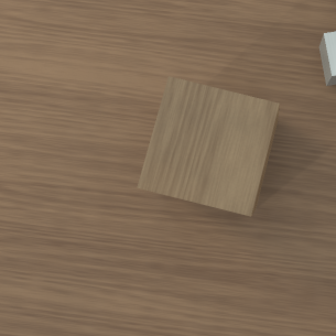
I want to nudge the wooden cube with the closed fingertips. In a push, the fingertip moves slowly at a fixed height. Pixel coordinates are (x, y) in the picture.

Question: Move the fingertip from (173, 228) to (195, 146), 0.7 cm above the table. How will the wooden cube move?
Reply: It slides, and turns clockwise by about 30° (seen from above).
